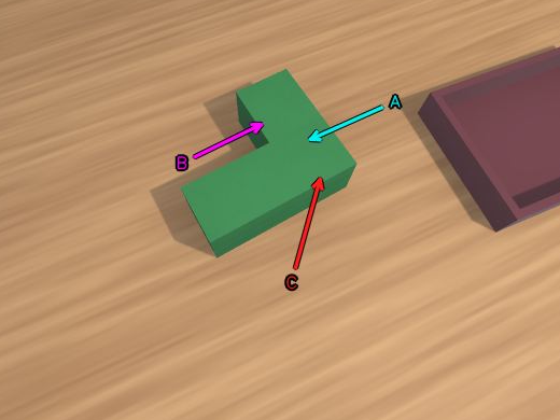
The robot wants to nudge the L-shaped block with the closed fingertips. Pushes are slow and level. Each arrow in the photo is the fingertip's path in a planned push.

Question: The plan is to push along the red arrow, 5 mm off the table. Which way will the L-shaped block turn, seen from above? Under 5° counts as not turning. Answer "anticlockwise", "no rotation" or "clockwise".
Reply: anticlockwise
